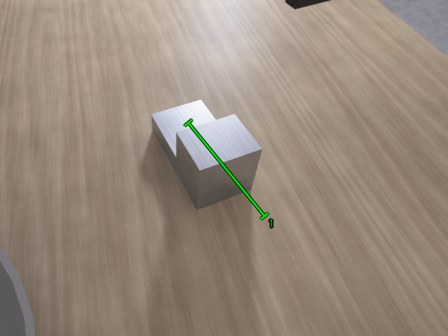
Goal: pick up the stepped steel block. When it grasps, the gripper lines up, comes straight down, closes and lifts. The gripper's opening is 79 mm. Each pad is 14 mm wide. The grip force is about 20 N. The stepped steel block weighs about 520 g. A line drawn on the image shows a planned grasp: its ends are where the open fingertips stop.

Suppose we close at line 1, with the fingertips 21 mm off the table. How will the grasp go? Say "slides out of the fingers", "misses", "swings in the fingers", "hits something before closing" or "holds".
holds
